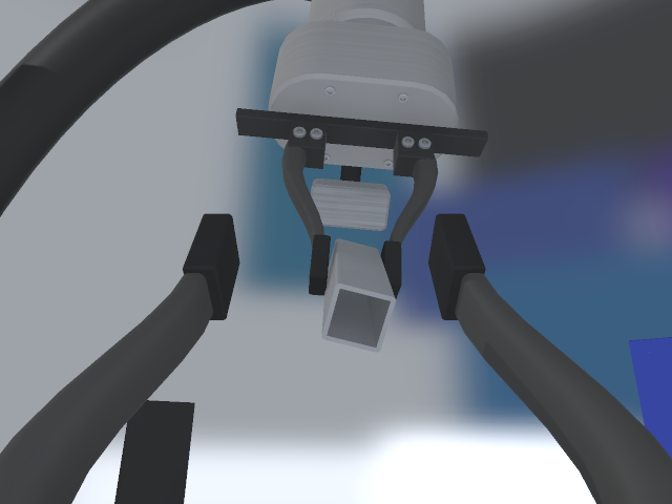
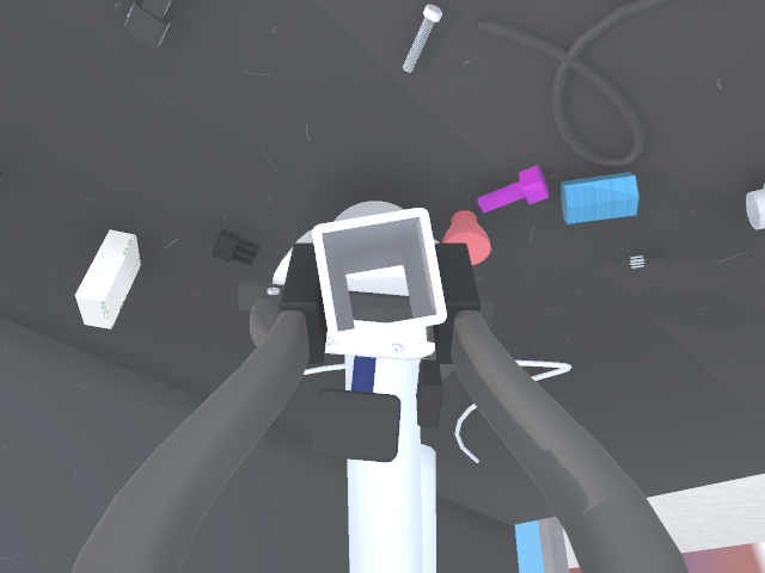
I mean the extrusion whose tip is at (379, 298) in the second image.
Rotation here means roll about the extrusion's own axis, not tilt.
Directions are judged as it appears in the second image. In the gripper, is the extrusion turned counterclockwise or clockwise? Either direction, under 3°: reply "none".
counterclockwise

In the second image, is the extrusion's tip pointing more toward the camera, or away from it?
away

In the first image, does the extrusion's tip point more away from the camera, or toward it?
toward

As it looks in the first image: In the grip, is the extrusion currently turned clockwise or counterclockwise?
clockwise

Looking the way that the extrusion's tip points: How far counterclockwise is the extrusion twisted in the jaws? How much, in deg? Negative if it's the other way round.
10
